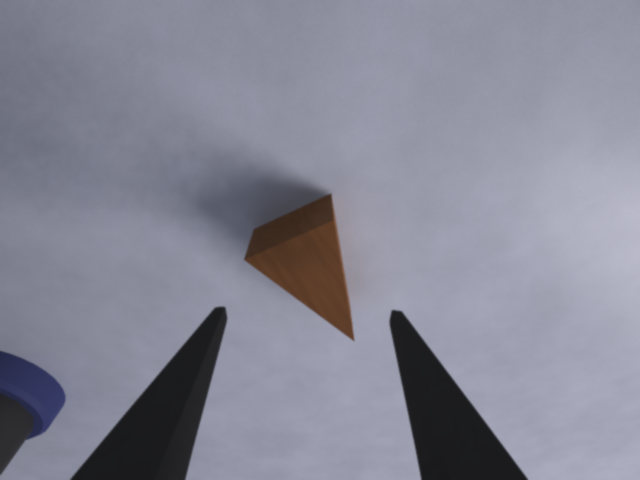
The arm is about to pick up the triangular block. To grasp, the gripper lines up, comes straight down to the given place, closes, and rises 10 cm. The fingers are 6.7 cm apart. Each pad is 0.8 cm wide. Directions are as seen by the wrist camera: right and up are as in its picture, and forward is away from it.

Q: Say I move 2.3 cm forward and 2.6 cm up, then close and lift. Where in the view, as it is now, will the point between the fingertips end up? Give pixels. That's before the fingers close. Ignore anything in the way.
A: [310, 249]

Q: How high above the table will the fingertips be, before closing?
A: 1.9 cm

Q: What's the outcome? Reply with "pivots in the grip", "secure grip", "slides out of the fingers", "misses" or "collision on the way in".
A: secure grip
